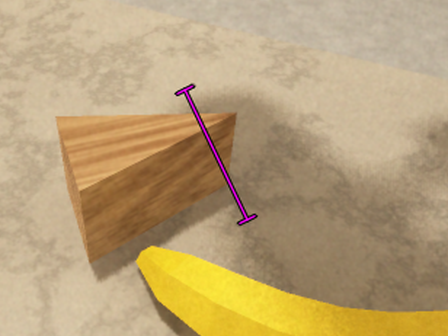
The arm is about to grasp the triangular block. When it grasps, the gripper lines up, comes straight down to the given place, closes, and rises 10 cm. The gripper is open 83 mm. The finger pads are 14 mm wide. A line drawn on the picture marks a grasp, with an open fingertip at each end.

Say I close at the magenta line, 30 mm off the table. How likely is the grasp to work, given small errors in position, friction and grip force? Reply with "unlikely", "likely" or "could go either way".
likely
